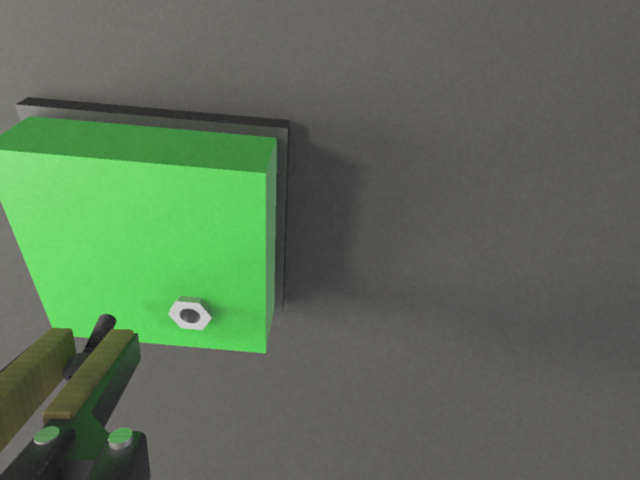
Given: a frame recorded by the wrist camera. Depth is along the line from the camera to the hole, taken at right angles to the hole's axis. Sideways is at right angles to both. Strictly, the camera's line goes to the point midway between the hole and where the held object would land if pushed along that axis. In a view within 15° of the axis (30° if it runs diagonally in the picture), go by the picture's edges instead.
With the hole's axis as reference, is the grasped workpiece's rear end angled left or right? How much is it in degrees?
5 degrees right

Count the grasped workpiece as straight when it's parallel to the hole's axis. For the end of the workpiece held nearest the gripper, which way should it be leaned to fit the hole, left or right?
left

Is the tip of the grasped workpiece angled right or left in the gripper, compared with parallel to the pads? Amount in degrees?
3 degrees left
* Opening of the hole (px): (189,316)
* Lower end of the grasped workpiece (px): (107,319)
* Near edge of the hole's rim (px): (193,309)
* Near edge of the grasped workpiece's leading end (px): (110,313)
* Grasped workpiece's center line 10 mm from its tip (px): (97,342)
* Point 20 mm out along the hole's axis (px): (172,361)
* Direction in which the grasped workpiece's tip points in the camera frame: [-0.05, -0.59, 0.80]
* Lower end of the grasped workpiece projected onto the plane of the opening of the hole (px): (117,302)
